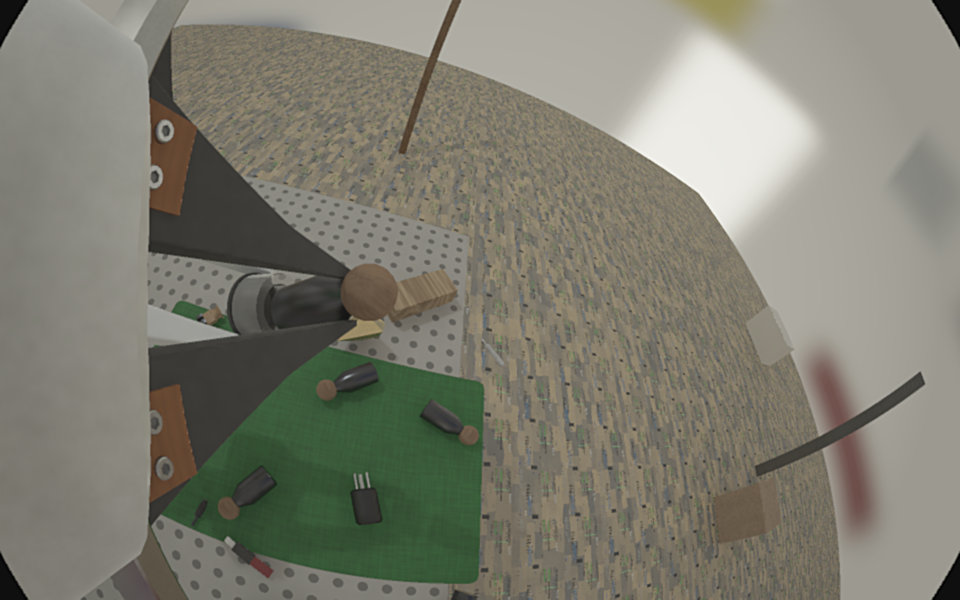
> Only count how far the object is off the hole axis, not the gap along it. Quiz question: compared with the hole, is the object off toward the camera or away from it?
Toward it
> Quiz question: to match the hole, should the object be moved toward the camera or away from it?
Away from it
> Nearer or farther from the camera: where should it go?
farther
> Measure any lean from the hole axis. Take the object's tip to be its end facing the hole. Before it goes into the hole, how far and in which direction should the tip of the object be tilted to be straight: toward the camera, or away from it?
16° toward the camera
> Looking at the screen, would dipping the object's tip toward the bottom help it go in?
No
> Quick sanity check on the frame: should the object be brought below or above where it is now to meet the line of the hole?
Above
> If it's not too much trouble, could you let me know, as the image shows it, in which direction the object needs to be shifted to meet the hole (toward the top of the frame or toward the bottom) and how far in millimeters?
Toward the top of the frame, 1 mm
